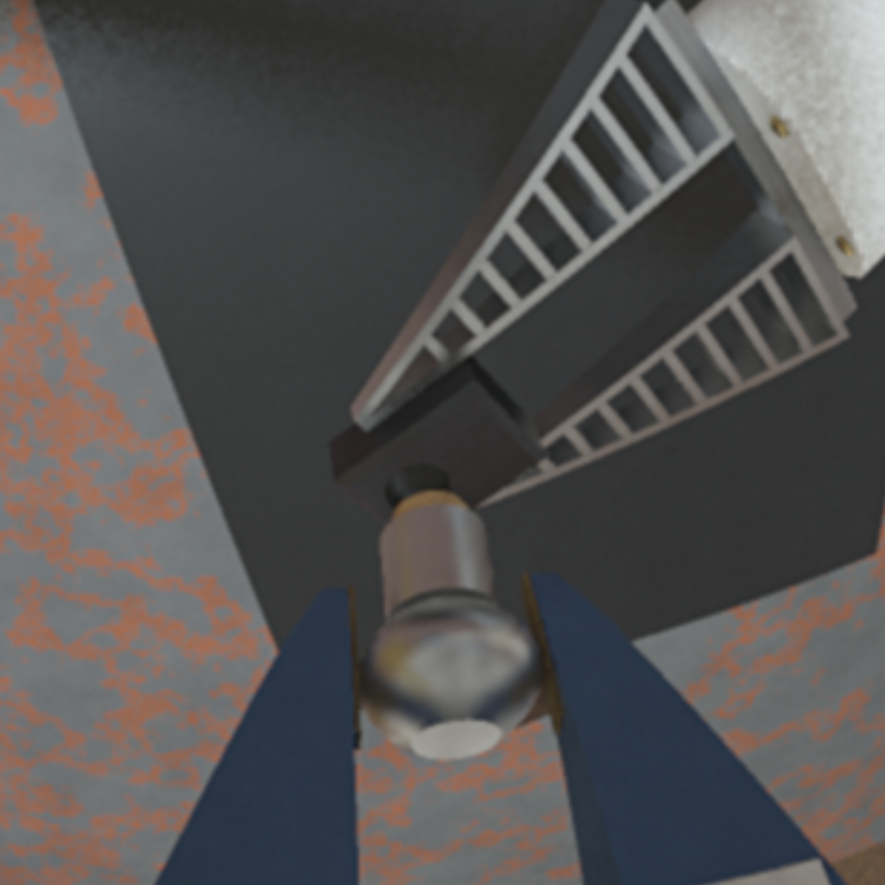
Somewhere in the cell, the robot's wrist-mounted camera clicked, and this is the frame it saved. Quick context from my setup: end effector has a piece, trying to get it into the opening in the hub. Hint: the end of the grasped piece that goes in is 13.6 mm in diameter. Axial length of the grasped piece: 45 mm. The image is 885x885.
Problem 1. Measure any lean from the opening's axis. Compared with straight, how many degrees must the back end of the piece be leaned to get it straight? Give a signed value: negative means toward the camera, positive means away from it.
-9°

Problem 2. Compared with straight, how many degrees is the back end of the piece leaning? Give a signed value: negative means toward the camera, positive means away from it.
+9°

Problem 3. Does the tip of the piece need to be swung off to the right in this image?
No.

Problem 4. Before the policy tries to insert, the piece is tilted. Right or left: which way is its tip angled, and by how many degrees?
Right, 4 degrees

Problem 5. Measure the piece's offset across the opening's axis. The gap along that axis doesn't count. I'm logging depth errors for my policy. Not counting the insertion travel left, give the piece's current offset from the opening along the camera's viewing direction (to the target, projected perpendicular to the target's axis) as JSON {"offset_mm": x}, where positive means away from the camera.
{"offset_mm": -16.6}

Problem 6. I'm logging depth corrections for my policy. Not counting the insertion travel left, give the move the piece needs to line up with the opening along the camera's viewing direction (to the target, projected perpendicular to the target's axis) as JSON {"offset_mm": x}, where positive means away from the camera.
{"offset_mm": 16.6}
